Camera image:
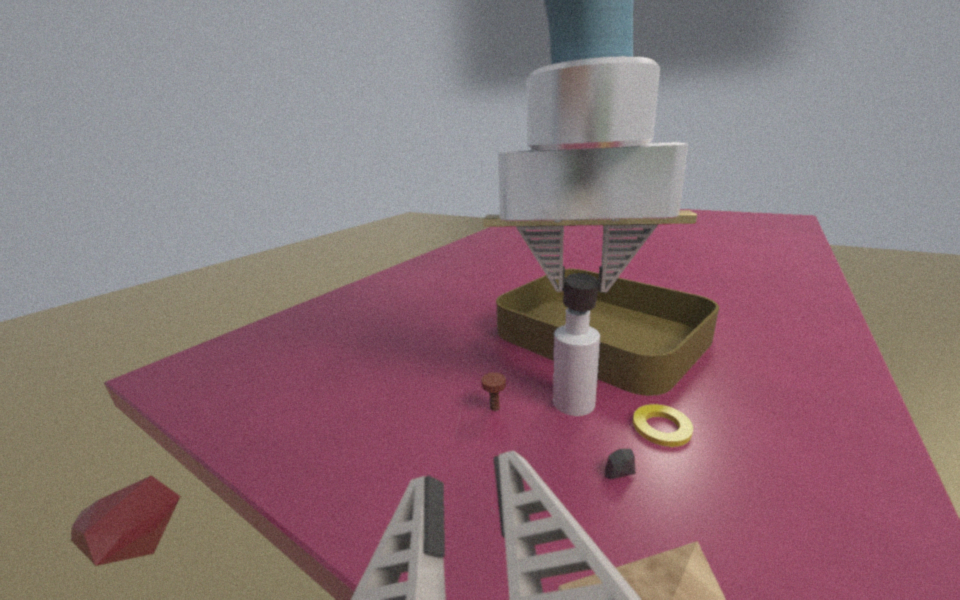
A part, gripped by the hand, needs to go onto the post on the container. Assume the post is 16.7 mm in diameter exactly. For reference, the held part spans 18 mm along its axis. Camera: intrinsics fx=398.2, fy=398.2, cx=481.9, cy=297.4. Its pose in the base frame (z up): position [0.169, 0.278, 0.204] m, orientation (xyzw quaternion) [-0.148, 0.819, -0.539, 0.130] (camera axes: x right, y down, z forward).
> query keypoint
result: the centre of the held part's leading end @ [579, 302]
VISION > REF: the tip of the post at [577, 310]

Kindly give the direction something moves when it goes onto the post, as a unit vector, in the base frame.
[0.00, 0.00, -1.00]
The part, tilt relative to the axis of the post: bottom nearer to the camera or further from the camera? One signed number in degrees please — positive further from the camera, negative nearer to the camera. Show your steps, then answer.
Bottom at [579, 302]
10 mm back along its center line: [580, 290]
If it were straight, that would be at [579, 289]
The difference has a component of 0.8 px nearer to the camera
At about 0.53 px/mm, that's 0.8 / 0.53 = 1.5 mm
Its top leans asin(1.5 / 10) = 9° that way, so its bottom points further from the camera
So: 9
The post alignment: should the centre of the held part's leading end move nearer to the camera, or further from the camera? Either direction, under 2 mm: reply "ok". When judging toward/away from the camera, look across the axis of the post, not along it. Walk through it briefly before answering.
Bottom at [579, 302], post at [577, 310]
Gap along the axis ≈ 7.8 mm
Pushed straight on, it lands at [578, 312]
Its miss has a component of 2.2 px nearer to the camera
Scale that way ≈ 0.58 px/mm
Offset = 2.2 / 0.58 = 3.8 mm
So: Further
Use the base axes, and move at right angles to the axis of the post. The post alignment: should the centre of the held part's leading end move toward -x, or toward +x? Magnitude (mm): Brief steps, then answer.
Move to the right ≈ -0.5 mm, along [-0.99, -0.16, 0.00]
Move further from the camera ≈ 3.9 mm, along [0.16, -0.99, 0.00]
x: -0.5 × -0.99 + 3.9 × 0.16 = 1.1 mm
So: +x, 1.1 mm
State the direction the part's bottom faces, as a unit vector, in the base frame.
[0.10, -0.13, -0.99]
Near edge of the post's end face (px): [577, 315]
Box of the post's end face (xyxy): [566, 305, 589, 315]
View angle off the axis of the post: 65 deg
